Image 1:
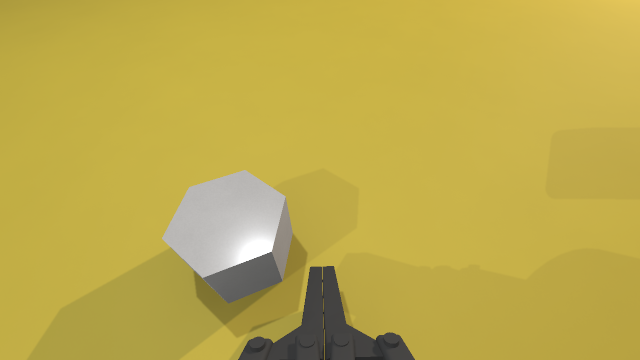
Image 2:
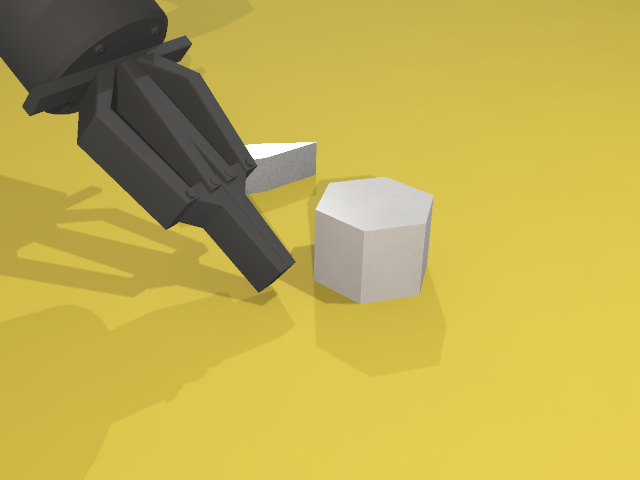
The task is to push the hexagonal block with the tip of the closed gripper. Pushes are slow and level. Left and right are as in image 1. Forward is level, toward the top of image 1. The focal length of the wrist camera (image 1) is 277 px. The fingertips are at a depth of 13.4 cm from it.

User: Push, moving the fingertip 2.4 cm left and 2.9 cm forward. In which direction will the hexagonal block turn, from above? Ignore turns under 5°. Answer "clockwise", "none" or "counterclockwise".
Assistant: counterclockwise

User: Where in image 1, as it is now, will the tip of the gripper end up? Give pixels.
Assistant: (277, 231)

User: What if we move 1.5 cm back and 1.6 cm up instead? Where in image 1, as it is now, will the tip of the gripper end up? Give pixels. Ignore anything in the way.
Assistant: (322, 310)

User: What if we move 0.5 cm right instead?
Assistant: (333, 284)
